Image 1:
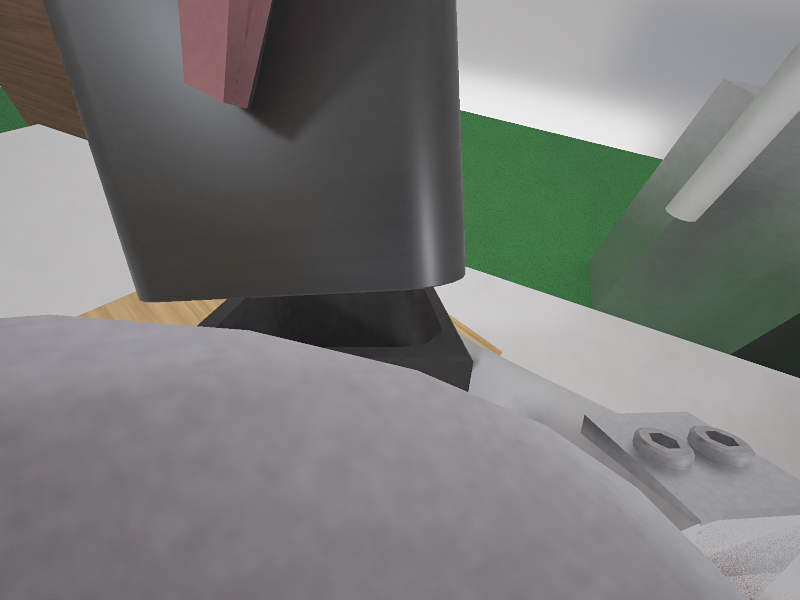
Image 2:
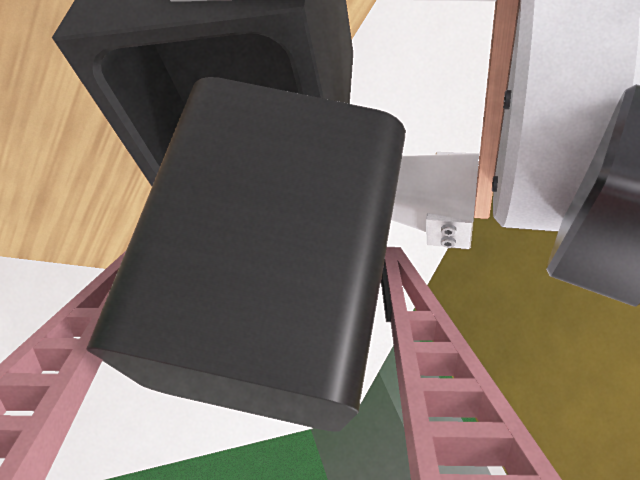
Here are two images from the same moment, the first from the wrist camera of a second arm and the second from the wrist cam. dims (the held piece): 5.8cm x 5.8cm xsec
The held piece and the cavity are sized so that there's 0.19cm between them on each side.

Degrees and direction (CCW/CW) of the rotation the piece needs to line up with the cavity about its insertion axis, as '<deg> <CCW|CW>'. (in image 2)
14 CCW
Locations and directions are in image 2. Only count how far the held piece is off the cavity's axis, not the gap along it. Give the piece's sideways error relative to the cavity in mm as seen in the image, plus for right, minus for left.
+27.7 mm
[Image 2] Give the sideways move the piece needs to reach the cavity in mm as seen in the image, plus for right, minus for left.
-27.7 mm
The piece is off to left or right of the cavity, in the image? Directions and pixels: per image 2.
Right
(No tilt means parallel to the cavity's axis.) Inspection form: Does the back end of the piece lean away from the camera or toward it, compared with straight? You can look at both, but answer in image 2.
The back end leans 10° away from the camera.
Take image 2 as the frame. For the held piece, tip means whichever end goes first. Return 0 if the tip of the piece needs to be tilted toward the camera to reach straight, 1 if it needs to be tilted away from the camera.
1
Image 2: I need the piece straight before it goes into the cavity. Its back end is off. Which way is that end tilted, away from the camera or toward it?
Away from the camera.
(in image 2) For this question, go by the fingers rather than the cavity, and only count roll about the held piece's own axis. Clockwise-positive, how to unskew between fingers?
-4°
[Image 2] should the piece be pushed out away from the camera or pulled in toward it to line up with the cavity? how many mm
pushed out away from the camera, 16.5 mm
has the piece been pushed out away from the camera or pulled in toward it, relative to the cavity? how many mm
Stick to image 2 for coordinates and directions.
pulled in toward the camera, 16.5 mm
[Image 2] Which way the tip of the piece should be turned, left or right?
It should be turned to the left.
